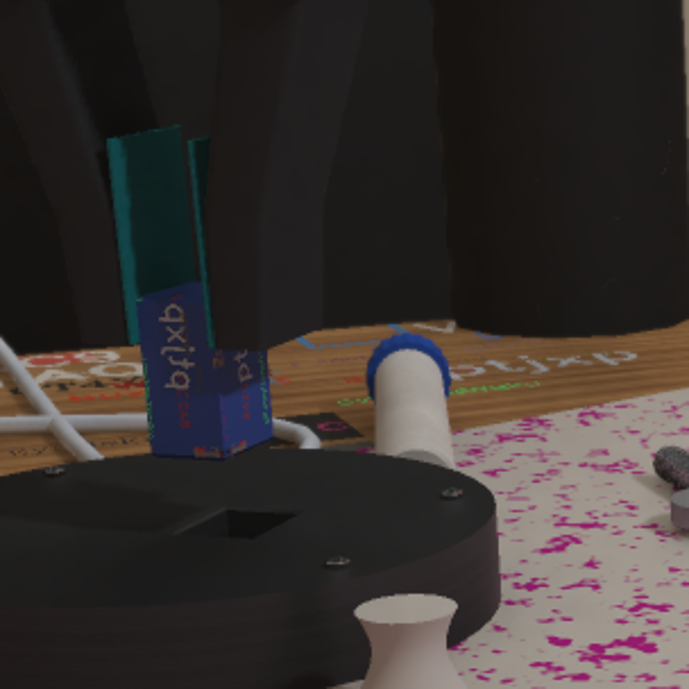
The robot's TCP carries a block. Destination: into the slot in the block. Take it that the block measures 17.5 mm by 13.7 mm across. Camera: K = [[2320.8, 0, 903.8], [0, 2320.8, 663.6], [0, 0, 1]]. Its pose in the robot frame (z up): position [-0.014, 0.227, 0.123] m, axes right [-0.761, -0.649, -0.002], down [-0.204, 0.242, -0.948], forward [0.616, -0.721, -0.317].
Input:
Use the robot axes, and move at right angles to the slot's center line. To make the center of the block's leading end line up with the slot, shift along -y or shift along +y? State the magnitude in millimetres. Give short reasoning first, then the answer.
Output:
Move right ≈ 3.0 mm, along [-0.54, -0.84, 0.00]
Move farther from the camera ≈ 3.6 mm, along [0.84, -0.54, 0.00]
y: 3.0 × -0.84 + 3.6 × -0.54 = -4.5 mm
Answer: -y, 4.5 mm
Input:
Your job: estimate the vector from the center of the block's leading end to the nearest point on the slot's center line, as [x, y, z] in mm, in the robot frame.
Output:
[1.4, -4.5, 0.0]
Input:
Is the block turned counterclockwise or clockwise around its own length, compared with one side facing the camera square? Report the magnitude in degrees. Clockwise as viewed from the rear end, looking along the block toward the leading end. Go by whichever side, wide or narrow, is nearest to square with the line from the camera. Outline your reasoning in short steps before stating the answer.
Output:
Across its leading end, its midline runs from (182, 447) to (245, 451)
Square to the camera, that would run from (177, 451) to (249, 447)
So it's rolled about 30° clockwise
Answer: Clockwise, 30°
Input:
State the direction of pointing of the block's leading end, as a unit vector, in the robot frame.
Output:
[0.00, 0.01, -1.00]
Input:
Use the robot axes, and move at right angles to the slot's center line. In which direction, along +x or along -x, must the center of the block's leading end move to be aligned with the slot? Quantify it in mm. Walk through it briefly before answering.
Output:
Move right ≈ 3.0 mm, along [-0.54, -0.84, 0.00]
Move farther from the camera ≈ 3.6 mm, along [0.84, -0.54, 0.00]
x: 3.0 × -0.54 + 3.6 × 0.84 = 1.4 mm
Answer: +x, 1.4 mm
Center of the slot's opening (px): (238, 522)
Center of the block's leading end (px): (213, 449)
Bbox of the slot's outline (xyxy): [173, 506, 301, 538]
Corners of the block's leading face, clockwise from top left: (158, 457), (205, 438), (267, 441), (222, 461)
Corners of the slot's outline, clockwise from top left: (173, 533), (226, 506), (301, 511), (251, 538)
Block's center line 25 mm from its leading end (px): (200, 304)
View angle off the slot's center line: 76°
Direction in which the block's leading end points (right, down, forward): [0.00, 0.95, 0.31]
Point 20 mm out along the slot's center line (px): (228, 410)
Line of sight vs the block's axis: 78°
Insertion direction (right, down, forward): [0.00, 0.95, 0.32]
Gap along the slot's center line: 14.1 mm
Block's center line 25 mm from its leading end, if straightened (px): (199, 305)
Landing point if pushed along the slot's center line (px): (221, 528)
